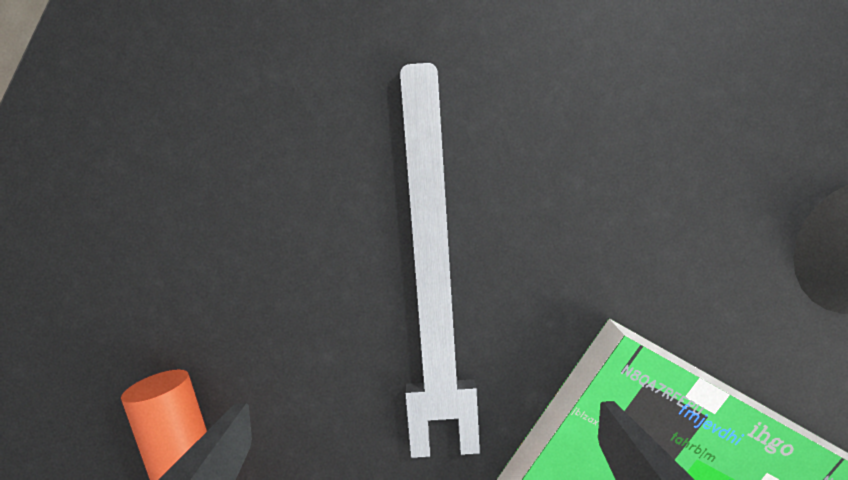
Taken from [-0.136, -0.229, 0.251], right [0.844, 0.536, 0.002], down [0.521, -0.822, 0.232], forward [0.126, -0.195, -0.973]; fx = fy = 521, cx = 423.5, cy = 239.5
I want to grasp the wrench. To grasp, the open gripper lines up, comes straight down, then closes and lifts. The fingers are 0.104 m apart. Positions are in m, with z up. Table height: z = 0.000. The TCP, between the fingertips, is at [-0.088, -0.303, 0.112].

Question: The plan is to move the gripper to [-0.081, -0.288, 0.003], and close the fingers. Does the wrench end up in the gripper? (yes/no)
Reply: yes

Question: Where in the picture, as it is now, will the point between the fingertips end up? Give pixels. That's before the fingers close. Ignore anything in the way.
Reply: [450, 279]

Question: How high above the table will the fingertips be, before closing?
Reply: 0.003 m

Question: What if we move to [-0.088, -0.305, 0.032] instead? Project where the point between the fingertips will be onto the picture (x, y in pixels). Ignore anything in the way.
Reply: [421, 322]

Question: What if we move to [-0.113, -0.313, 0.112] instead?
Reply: [333, 405]
